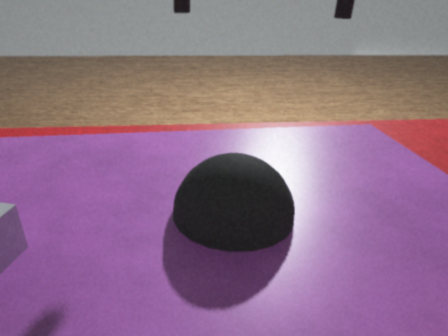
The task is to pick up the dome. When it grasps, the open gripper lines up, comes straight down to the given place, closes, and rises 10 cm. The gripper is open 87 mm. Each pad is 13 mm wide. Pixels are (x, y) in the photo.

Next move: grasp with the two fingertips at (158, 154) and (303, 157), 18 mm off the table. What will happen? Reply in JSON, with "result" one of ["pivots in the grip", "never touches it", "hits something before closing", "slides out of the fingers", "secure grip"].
{"result": "never touches it"}
